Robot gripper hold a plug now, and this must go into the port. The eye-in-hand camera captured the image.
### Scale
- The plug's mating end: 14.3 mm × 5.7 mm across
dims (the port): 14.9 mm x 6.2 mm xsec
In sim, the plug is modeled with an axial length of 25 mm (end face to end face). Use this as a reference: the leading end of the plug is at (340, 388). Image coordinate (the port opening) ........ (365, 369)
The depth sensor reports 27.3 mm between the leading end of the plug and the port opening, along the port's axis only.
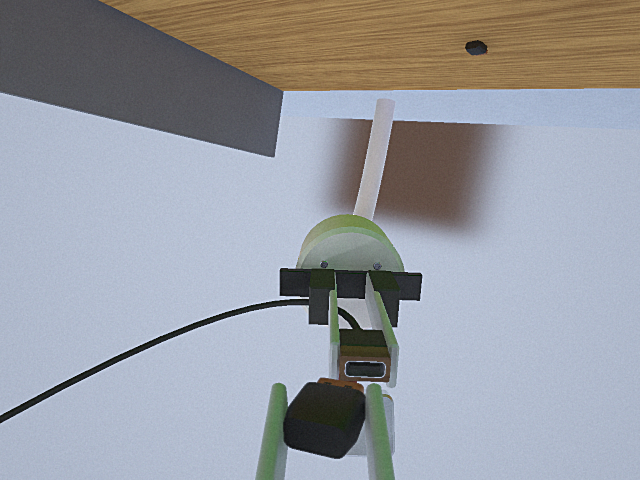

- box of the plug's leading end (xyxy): [318, 377, 364, 400]
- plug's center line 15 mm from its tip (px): (325, 416)
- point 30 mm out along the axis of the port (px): (374, 426)
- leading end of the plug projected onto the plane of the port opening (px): (338, 343)
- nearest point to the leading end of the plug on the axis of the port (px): (373, 420)

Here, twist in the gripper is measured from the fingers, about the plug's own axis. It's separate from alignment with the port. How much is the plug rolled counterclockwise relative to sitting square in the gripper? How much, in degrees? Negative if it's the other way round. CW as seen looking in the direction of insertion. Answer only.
-1

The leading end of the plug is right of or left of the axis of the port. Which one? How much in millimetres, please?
8.9 mm left

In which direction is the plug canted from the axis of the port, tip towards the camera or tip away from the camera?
away

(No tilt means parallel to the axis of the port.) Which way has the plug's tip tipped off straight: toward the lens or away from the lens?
Away from the lens, by 9°.

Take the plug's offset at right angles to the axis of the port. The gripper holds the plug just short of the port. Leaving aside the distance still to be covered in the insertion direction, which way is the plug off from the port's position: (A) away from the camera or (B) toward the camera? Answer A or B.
B

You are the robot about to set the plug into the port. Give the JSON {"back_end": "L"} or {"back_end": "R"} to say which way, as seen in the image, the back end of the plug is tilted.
{"back_end": "L"}

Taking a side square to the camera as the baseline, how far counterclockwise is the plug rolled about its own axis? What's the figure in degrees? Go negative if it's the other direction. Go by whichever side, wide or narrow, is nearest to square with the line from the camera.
+26
